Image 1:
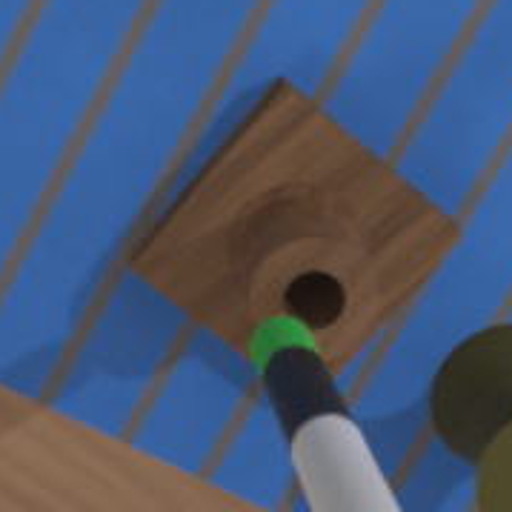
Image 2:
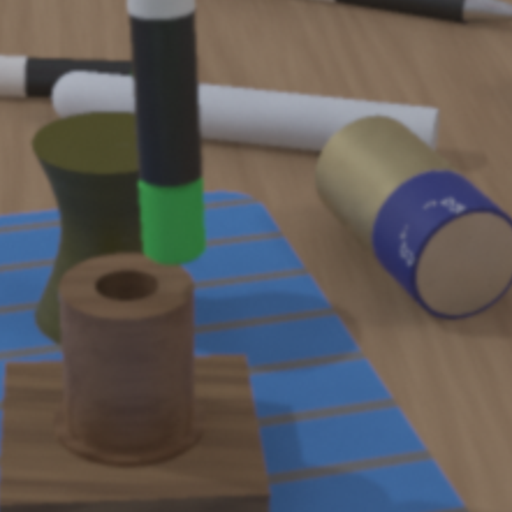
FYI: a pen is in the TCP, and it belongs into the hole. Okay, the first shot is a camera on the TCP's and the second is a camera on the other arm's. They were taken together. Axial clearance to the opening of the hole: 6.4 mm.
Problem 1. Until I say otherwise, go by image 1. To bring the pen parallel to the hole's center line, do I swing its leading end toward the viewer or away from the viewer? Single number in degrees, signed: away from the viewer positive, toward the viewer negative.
1.5
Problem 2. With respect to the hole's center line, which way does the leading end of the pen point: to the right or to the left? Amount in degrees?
left, 3.9°
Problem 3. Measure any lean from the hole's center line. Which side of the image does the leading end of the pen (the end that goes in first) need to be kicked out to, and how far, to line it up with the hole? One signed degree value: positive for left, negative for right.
-3.9°
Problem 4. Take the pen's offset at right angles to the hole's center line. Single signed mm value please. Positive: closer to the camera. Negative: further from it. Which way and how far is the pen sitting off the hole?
-3
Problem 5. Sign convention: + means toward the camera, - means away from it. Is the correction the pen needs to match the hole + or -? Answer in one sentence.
The correction is +.
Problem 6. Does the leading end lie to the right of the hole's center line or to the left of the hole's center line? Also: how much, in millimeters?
left, 8 mm
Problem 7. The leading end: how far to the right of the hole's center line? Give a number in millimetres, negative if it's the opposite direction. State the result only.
-8
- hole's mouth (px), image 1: (314, 300)
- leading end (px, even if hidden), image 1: (280, 343)
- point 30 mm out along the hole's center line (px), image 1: (335, 364)
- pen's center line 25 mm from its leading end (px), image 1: (306, 400)
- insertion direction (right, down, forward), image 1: [-0.09, -0.34, 0.93]
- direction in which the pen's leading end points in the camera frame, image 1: [-0.17, -0.35, 0.92]
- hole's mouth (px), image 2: (126, 285)
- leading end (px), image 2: (175, 254)
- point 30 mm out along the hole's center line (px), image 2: (123, 123)
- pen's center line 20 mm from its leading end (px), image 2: (169, 143)
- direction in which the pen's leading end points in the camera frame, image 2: [0.04, 0.90, 0.44]
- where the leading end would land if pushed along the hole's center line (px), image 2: (175, 287)
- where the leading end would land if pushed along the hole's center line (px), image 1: (277, 330)
